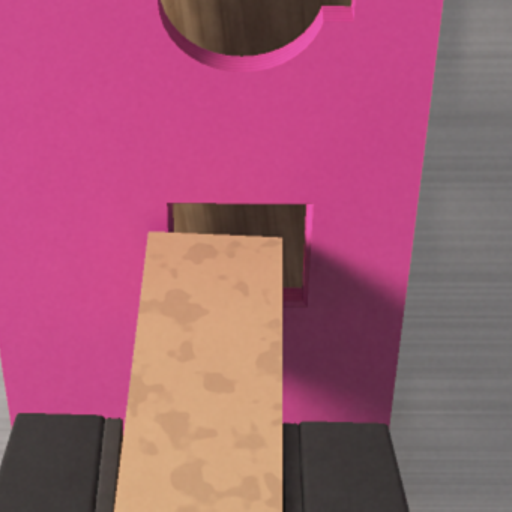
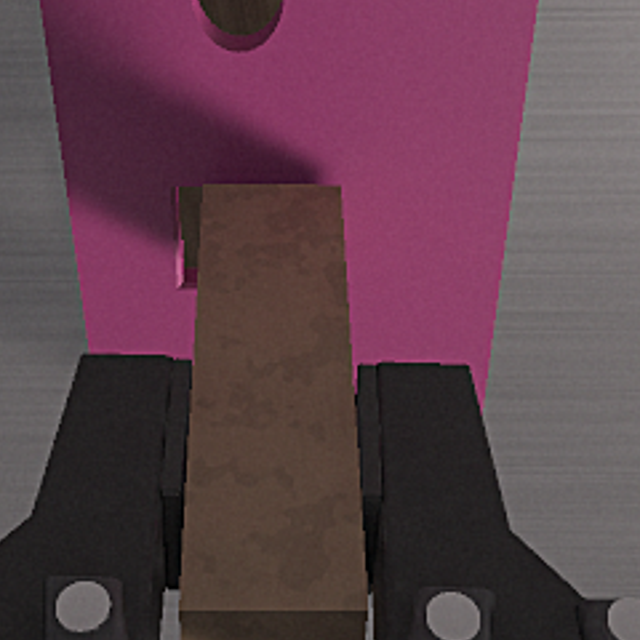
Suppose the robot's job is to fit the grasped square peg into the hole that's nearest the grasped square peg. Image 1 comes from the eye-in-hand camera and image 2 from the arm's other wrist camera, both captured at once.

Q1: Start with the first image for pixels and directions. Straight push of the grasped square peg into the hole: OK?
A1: Not yet. Shift the grasped square peg 3.3 mm right and 2.9 mm to the near side. Then slide it straight in.
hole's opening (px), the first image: [239, 256]
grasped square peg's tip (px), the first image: [213, 282]
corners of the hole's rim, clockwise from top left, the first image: [171, 206], [308, 207], [302, 304], [174, 303]
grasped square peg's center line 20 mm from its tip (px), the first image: [206, 404]
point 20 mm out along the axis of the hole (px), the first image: [239, 376]
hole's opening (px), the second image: [245, 239]
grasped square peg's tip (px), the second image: [270, 233]
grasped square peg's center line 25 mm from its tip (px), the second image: [271, 396]
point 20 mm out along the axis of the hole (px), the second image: [238, 364]
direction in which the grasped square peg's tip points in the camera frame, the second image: [-0.01, -0.61, 0.79]
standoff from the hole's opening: 1.8 mm
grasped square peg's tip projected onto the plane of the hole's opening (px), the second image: [271, 223]
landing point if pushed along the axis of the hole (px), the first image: [213, 272]
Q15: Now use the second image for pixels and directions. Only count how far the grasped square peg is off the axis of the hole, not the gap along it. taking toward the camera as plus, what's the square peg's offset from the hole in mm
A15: +3.0 mm
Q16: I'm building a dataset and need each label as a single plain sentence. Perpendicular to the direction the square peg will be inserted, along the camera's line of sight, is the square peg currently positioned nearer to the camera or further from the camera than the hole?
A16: It is positioned nearer to the camera.
